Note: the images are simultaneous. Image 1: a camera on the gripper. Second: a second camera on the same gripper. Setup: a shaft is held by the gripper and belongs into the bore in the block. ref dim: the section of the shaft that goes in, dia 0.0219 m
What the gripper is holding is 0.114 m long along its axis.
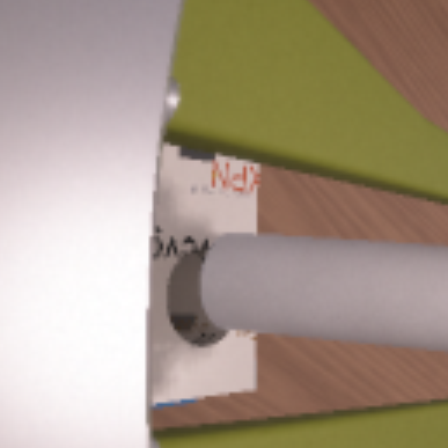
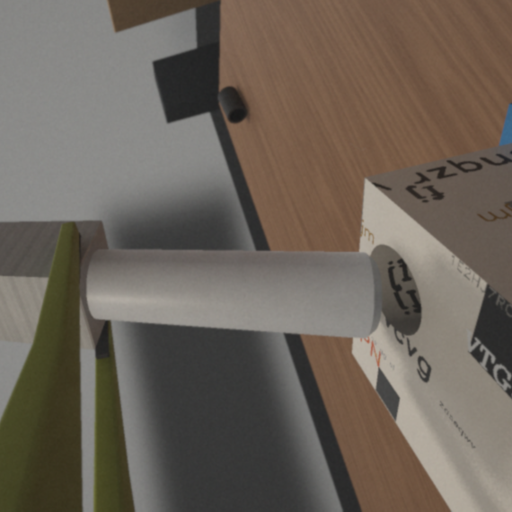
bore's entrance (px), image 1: (203, 297)
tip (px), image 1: (220, 280)
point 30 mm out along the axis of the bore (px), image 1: (289, 297)
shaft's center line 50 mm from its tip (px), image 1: (415, 296)
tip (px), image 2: (372, 295)
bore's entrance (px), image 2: (392, 289)
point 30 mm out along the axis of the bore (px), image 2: (265, 313)
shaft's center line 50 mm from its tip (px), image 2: (175, 287)
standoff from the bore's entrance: 2.8 mm
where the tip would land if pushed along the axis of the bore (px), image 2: (384, 293)
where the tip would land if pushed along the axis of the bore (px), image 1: (213, 280)

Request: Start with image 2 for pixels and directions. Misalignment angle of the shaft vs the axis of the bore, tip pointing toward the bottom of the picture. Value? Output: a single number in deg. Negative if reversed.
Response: 15

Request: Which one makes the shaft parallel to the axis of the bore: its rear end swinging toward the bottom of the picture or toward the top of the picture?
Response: down

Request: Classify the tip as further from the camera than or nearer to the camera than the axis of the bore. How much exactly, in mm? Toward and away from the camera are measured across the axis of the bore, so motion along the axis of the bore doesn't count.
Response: further, 4.8 mm

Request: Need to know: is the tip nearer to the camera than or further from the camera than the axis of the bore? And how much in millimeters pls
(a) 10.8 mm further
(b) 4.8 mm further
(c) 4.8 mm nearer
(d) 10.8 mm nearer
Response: b

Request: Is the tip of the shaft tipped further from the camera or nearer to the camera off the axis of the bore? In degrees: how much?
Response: nearer, 9 degrees

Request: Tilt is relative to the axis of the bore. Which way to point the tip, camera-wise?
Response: Away from the camera.
